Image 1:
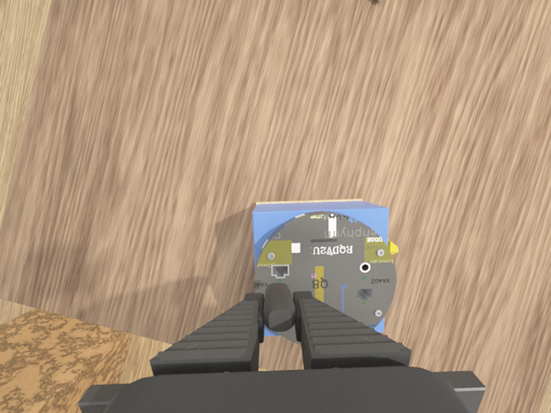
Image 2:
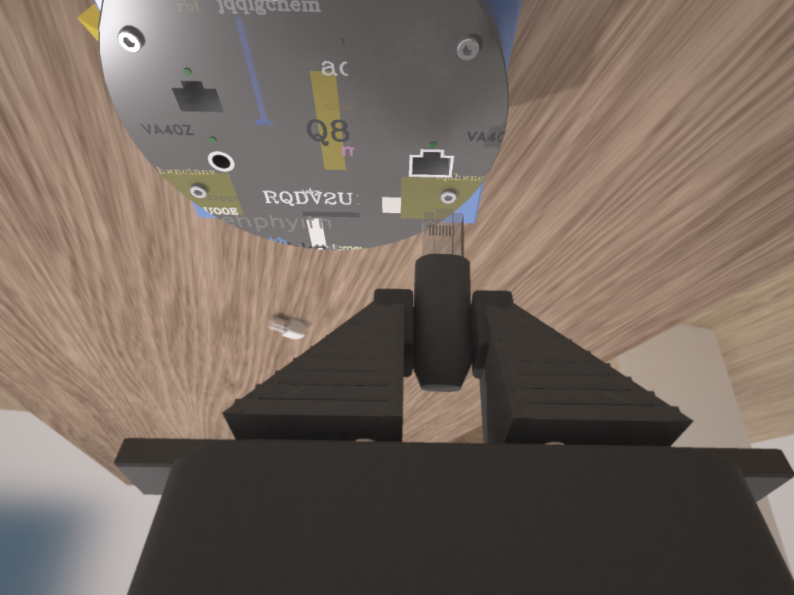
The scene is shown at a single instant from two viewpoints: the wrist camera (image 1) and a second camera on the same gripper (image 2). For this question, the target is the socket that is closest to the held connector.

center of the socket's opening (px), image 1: (280, 270)
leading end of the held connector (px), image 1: (277, 287)
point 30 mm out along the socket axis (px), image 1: (281, 290)
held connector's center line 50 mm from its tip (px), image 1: (280, 320)
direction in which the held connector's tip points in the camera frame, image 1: [-0.02, 0.09, 1.00]
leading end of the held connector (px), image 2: (442, 218)
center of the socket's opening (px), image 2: (431, 166)
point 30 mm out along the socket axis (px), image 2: (433, 236)
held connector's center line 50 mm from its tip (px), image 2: (440, 388)
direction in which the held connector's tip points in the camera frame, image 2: [0.04, -0.93, 0.35]
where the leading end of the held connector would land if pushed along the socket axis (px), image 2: (440, 163)
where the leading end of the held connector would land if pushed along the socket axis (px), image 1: (276, 271)
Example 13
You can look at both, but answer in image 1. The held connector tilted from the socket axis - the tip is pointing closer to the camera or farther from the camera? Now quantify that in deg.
farther, 12.6°
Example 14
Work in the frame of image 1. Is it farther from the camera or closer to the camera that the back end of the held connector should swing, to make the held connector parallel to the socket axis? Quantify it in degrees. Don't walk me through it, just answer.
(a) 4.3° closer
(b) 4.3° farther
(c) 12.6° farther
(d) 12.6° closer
c
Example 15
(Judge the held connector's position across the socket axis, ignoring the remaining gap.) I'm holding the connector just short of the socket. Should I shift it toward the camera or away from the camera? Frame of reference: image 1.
I should shift it toward the camera.
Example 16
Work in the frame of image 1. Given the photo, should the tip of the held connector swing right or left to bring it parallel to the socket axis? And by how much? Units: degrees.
right, 1.4°
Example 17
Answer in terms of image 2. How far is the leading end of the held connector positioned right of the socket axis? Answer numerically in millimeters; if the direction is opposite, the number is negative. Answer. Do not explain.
3
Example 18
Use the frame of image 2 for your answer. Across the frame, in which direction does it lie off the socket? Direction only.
right
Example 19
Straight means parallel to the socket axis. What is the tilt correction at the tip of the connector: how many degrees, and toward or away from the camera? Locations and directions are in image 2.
12.5° away from the camera
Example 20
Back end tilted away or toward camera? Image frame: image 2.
away
